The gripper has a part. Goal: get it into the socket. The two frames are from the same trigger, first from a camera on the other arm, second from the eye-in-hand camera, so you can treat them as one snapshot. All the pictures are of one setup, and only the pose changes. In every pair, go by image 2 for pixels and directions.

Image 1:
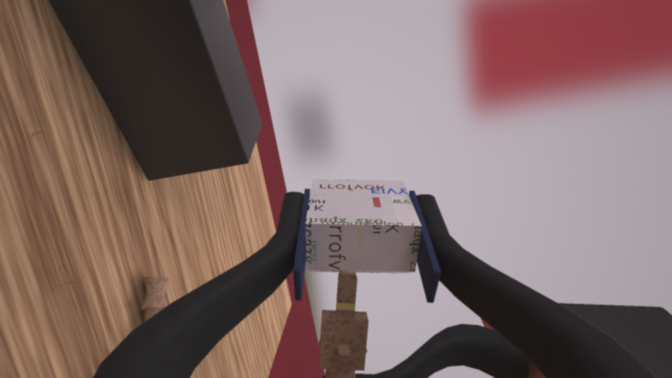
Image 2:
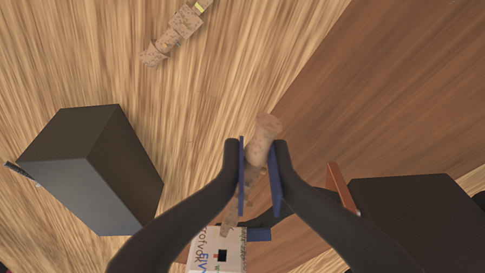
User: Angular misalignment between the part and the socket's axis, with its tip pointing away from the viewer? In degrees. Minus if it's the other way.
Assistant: -1
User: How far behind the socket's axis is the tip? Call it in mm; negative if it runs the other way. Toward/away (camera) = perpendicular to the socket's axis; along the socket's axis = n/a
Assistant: 7
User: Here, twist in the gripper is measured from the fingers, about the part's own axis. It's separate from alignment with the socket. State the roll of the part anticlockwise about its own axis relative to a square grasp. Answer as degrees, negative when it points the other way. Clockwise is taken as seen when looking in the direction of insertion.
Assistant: -3
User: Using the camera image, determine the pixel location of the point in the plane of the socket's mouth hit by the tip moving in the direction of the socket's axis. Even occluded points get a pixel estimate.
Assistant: (222, 242)
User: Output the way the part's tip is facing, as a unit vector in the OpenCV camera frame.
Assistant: [-0.30, 0.82, 0.48]

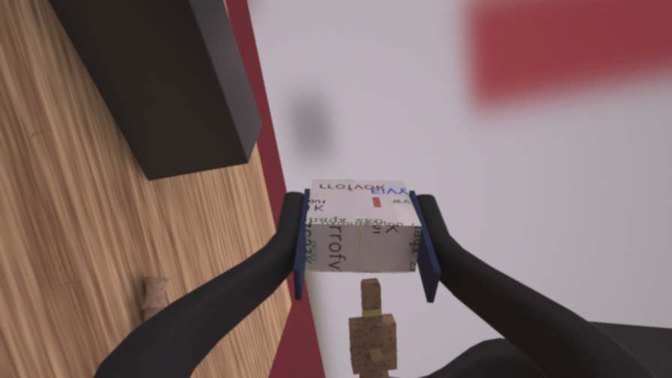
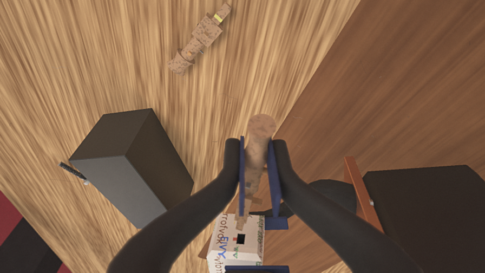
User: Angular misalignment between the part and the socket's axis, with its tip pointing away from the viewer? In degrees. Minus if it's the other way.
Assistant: 6
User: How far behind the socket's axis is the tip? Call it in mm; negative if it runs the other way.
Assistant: 0
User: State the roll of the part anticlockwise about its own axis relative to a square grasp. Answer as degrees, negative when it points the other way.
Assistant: -13
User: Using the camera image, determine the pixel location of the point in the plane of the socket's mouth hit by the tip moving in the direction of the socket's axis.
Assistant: (240, 239)
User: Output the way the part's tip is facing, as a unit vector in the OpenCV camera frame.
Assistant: [-0.13, 0.79, 0.60]

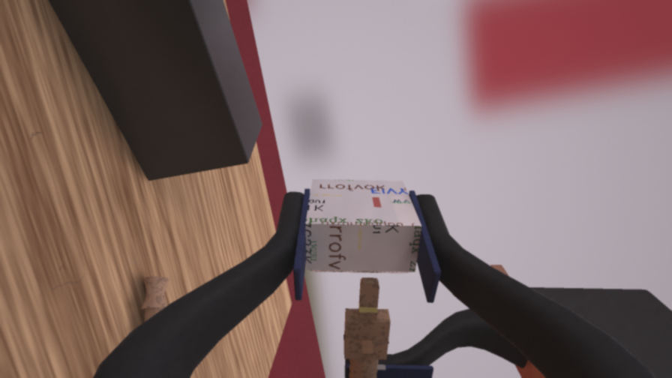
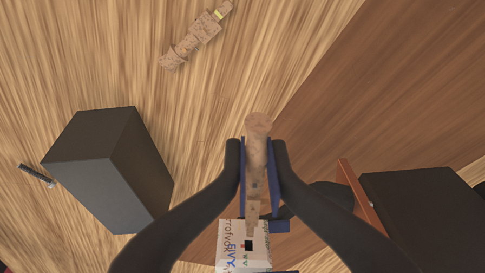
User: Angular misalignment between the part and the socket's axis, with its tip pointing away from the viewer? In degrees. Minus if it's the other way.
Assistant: 0
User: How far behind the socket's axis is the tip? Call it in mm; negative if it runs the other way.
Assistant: 0
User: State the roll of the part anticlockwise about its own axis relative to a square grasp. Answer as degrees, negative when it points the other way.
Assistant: 0
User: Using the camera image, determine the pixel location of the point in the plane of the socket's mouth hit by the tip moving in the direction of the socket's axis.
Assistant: (248, 245)
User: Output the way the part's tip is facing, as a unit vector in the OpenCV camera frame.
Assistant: [-0.03, 0.84, 0.54]

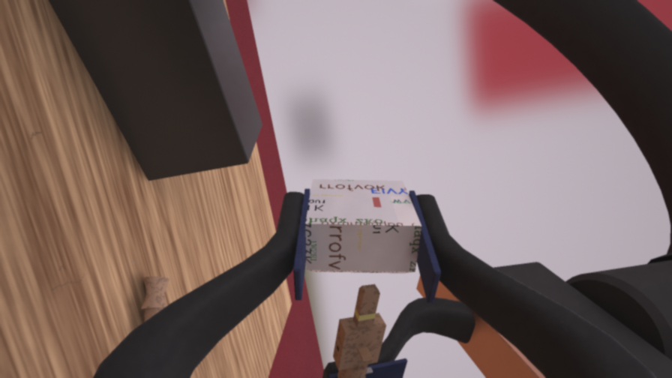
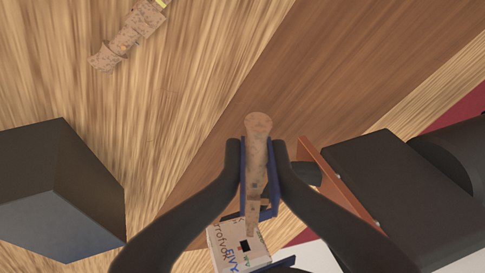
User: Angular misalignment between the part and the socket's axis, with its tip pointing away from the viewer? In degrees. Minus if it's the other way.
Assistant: -6
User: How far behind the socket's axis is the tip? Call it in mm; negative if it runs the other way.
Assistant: 1
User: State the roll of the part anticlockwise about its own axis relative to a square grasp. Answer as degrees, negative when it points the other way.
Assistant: 0
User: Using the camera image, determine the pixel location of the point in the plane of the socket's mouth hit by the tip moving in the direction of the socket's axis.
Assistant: (247, 245)
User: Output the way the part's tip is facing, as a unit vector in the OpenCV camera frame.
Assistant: [-0.03, 0.84, 0.54]

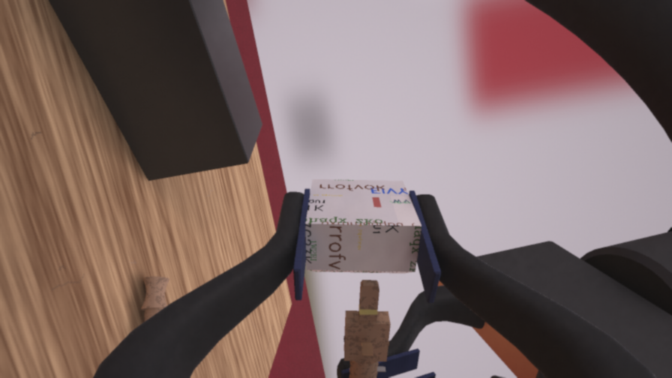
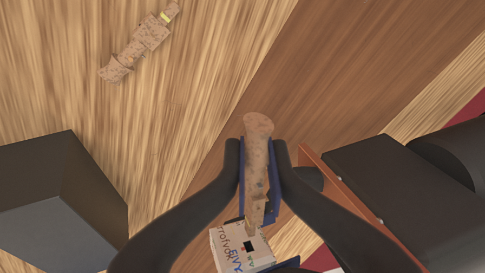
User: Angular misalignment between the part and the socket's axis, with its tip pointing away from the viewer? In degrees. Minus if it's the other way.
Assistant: 0
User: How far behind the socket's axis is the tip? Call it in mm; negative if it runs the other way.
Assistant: 0
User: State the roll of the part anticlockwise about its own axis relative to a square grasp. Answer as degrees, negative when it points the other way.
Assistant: 19
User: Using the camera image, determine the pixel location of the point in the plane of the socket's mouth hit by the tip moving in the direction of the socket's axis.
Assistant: (248, 246)
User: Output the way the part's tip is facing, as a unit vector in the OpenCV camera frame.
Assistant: [-0.03, 0.84, 0.54]

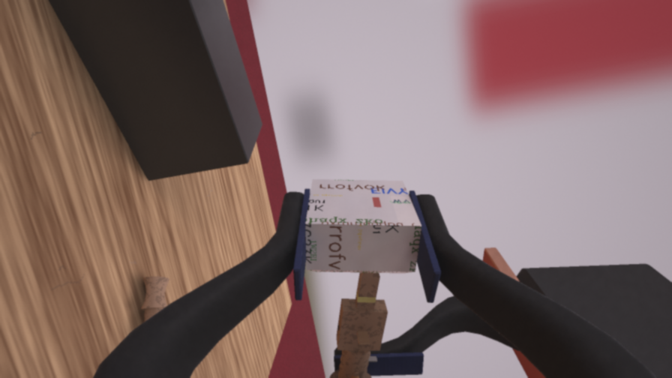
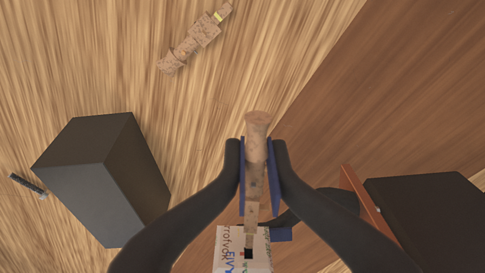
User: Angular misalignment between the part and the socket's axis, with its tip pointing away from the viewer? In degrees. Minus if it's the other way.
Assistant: -5
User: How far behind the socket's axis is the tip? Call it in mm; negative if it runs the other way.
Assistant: 0
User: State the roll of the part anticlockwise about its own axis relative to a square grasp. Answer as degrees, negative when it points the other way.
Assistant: -4
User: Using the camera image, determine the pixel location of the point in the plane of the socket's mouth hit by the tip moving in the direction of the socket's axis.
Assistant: (248, 253)
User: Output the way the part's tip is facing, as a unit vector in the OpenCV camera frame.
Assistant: [-0.04, 0.91, 0.40]
